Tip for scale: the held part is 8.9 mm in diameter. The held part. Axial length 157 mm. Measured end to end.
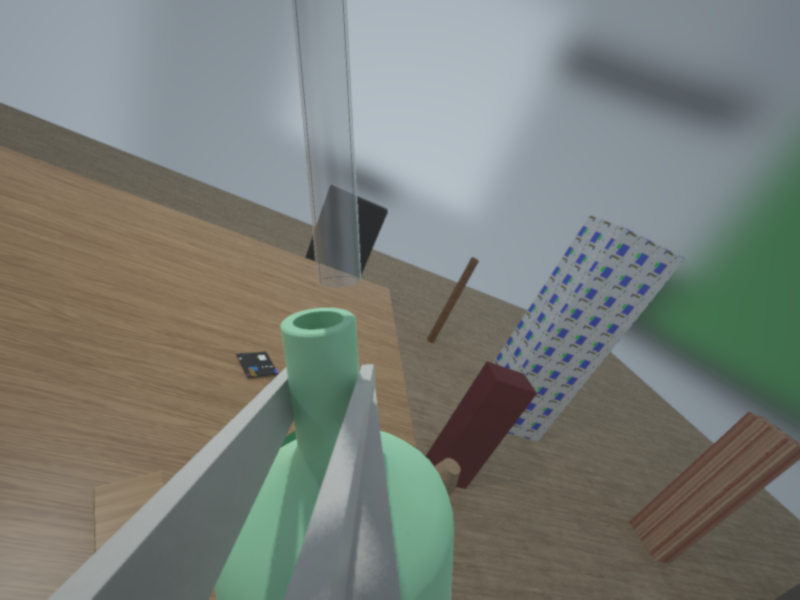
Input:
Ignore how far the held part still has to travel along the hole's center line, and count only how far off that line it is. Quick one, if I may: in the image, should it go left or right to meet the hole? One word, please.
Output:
left
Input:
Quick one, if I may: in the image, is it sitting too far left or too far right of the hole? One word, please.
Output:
right
